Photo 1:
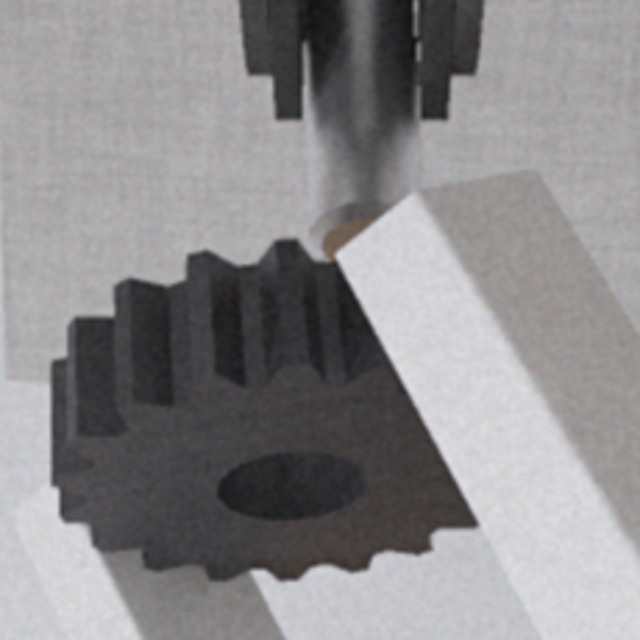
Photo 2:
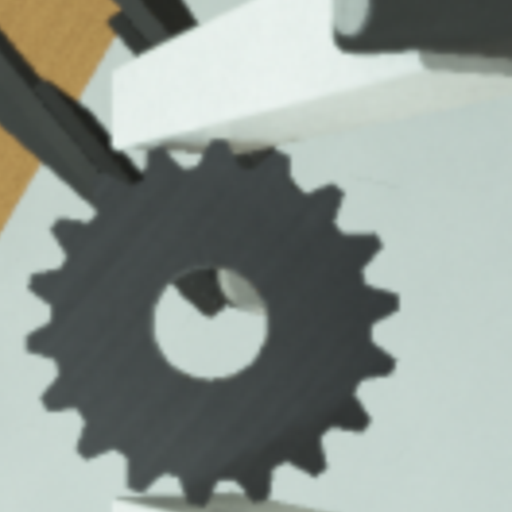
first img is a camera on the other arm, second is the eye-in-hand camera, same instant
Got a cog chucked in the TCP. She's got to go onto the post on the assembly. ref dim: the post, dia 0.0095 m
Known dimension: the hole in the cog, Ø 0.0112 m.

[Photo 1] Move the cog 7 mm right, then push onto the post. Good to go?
Not yet. Tilt the cog's rear end 4 deg left, pivoting on its leading end. Then make that move, and slide it straight on.
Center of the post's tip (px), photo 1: (368,245)
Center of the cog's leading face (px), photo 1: (282,374)
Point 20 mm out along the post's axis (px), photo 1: (377,470)
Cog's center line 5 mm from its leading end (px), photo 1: (287,430)
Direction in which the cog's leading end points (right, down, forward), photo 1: [-0.09, -0.89, 0.45]
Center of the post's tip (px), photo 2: (262,272)
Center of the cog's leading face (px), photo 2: (210,323)
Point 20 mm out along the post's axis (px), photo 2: (259,278)
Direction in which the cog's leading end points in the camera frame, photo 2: [0.17, 0.00, 0.98]
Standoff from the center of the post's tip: 11 mm
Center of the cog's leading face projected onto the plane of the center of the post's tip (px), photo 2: (215,316)
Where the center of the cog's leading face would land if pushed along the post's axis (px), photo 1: (282,250)
